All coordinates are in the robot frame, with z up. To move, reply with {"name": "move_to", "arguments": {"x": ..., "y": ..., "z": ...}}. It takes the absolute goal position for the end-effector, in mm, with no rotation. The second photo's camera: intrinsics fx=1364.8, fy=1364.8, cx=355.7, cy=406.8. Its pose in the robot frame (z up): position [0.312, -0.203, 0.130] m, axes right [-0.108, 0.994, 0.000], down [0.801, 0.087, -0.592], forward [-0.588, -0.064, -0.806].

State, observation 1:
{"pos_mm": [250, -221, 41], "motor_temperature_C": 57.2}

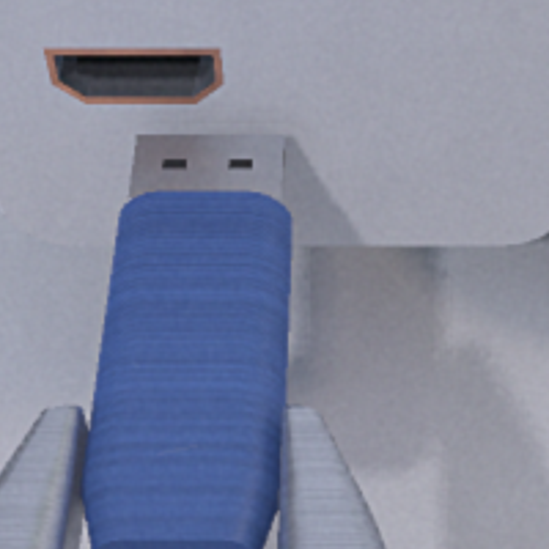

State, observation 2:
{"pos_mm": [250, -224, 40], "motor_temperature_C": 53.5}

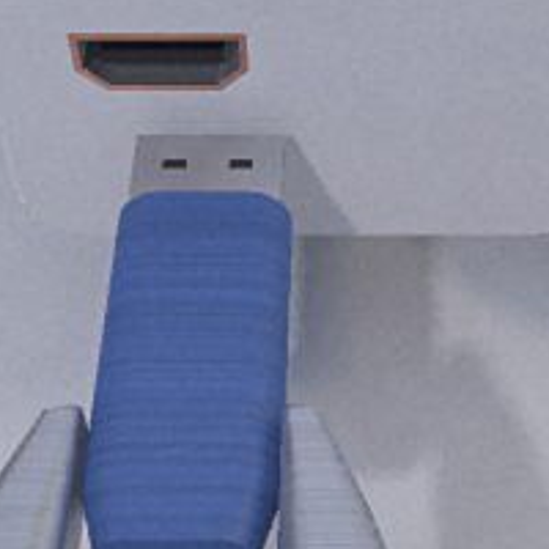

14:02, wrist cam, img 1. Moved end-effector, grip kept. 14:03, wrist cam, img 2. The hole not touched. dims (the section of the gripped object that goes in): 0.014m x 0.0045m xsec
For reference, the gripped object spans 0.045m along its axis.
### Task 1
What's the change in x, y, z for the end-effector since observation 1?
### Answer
[0, -3, -1]
